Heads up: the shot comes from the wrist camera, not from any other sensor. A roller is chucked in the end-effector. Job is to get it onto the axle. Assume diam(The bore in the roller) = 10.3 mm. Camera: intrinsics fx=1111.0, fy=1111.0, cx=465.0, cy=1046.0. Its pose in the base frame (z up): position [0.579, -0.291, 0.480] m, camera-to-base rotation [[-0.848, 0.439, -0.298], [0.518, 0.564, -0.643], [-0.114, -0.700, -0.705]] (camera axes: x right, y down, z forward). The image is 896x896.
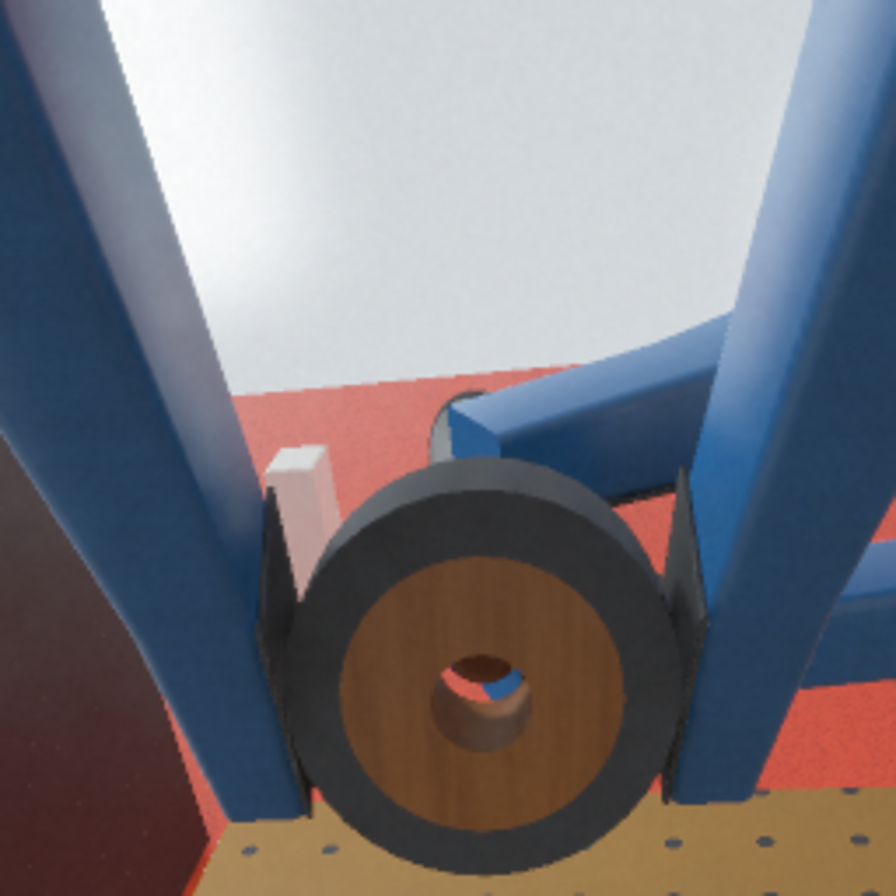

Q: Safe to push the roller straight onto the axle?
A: Yes. It's lined up and straight, so guide it straight on.
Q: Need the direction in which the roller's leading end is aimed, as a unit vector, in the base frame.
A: [-0.54, -0.84, -0.09]
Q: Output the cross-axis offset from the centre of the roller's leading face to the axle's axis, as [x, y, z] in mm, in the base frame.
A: [0.0, 0.0, -0.2]
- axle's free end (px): (483, 647)
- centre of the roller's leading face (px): (483, 656)
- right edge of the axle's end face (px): (512, 646)
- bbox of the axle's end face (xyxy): [455, 618, 511, 675]
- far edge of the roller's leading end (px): (489, 819)
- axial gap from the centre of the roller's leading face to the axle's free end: 3.2 mm
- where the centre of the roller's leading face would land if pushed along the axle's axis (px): (483, 645)
